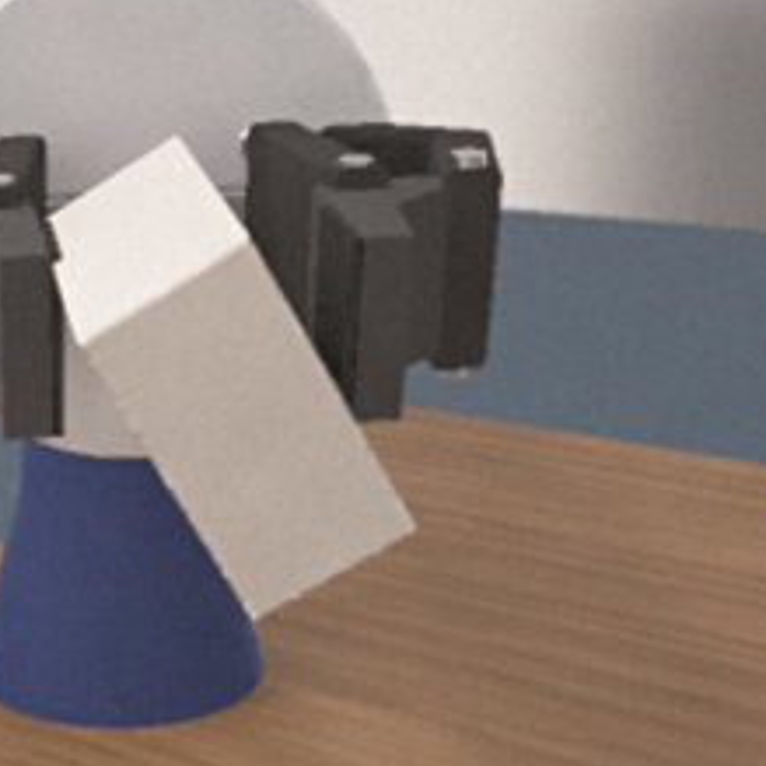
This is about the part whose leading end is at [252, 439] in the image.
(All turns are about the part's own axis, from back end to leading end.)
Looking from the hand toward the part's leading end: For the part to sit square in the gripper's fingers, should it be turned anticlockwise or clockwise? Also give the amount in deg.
30° anticlockwise

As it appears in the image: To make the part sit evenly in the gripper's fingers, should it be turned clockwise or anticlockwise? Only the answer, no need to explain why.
clockwise
